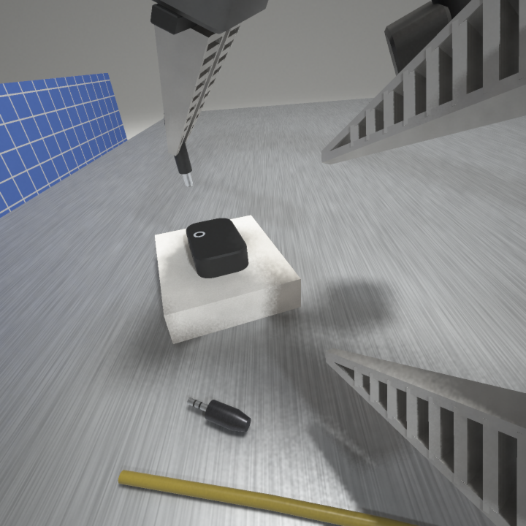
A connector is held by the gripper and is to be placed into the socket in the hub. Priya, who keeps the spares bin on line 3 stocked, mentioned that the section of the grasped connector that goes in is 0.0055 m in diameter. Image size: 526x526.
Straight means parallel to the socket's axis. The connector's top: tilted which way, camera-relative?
Toward the camera.
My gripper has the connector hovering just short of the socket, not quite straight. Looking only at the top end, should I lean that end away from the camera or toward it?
Away from the camera.
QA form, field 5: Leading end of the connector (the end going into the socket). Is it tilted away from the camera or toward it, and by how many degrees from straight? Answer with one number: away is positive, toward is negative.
8°
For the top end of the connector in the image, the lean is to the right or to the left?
left
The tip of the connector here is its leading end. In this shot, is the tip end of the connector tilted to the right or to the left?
It's tilted to the right.
